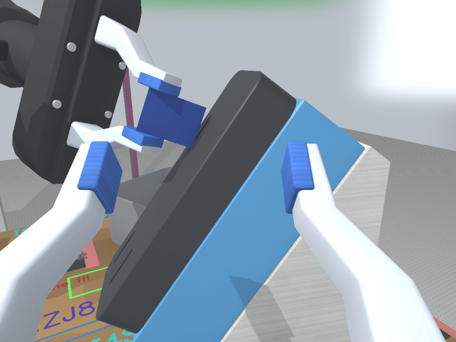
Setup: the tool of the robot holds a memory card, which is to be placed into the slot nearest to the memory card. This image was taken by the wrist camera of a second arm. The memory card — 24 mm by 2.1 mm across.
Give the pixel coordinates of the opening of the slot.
x=199, y=133
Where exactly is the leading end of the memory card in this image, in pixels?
x=199, y=128
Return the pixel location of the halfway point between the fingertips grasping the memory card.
x=161, y=116
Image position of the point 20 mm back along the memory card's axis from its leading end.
x=164, y=116
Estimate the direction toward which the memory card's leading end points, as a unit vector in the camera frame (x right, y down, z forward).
[0.91, 0.28, 0.30]
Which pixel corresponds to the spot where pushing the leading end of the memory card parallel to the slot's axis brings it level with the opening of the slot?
x=204, y=131
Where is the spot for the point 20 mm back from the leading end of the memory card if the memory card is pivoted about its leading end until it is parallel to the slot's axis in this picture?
x=168, y=108
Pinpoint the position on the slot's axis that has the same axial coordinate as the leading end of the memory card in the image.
x=194, y=129
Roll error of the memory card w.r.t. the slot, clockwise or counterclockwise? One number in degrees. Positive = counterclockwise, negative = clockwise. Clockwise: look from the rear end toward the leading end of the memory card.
2
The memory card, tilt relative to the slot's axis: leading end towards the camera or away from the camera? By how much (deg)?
1 degree towards
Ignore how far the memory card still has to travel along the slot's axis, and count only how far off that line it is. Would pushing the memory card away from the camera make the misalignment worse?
No
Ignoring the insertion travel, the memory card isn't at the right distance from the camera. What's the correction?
Move it farther from the camera.
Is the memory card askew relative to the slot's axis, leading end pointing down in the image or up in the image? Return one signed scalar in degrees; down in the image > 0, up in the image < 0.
-14
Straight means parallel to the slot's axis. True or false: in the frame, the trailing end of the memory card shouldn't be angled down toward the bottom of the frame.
True
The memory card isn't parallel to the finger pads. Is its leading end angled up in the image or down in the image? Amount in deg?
0 degrees
